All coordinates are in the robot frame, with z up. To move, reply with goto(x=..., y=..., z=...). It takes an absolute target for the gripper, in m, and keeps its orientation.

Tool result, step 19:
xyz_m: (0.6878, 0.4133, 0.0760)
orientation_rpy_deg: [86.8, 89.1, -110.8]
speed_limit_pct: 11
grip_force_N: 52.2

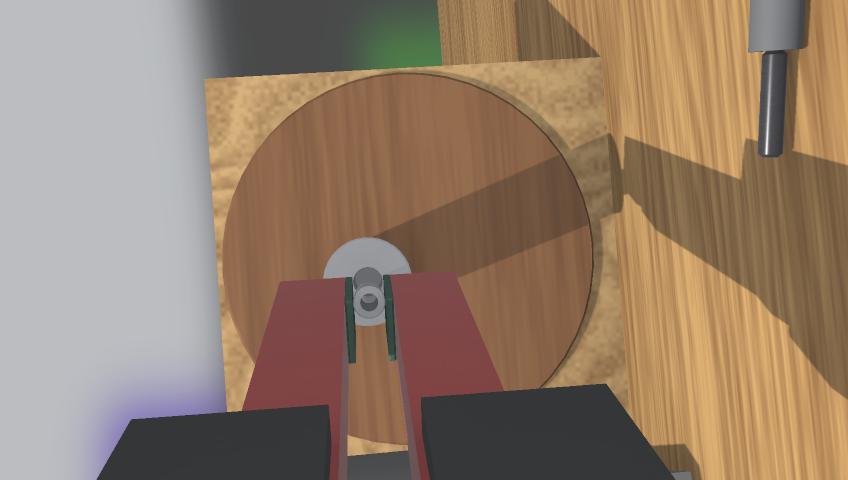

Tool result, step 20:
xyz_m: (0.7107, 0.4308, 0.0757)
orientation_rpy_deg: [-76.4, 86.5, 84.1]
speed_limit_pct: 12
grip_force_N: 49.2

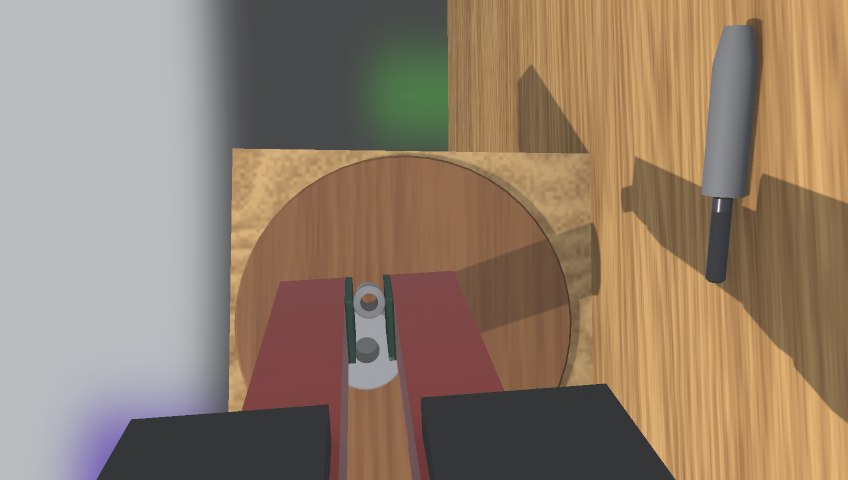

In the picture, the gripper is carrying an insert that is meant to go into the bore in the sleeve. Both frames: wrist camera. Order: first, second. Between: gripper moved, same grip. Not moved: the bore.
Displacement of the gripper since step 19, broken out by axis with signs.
(0.0229, 0.0175, -0.0003)
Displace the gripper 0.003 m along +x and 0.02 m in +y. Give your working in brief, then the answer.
Now at (0.7107, 0.4308, 0.0757)
Move by (0.0030, 0.0200, 0.0000)
x: 0.7107 + 0.0030 = 0.7137
y: 0.4308 + 0.0200 = 0.4508
z: 0.0757 + 0.0000 = 0.0757
=> goto(x=0.7137, y=0.4508, z=0.0757)
